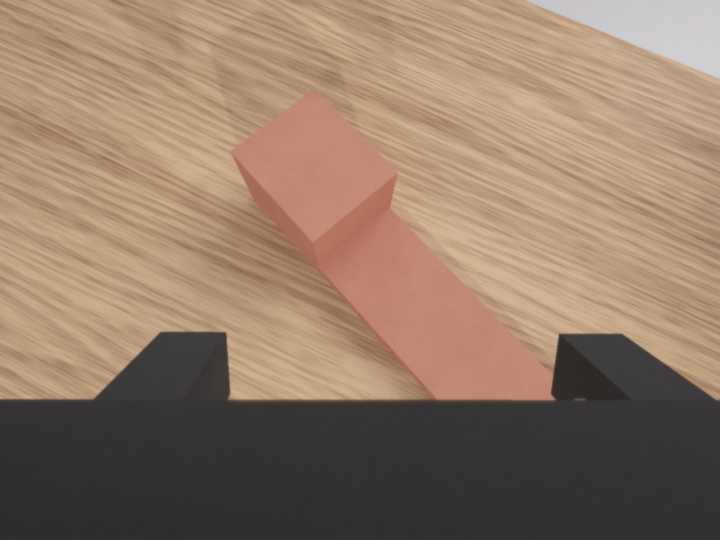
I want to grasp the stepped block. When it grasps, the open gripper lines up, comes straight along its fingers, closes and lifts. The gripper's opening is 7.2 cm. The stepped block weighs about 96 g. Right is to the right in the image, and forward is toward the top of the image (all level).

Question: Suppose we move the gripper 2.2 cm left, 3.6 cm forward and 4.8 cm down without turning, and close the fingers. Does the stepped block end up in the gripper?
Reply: No

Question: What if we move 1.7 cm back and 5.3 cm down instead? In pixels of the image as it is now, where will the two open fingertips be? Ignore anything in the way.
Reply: [266, 426] and [488, 426]

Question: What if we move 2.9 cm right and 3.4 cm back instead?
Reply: [360, 528] and [705, 526]

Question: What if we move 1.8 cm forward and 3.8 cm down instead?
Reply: [264, 309] and [494, 311]

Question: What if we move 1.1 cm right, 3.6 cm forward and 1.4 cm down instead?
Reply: [293, 228] and [557, 230]

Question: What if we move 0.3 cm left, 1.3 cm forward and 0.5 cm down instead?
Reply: [228, 307] and [526, 308]

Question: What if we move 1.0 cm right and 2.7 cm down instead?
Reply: [288, 366] and [544, 367]

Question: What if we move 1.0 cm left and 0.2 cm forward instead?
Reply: [184, 351] and [506, 352]
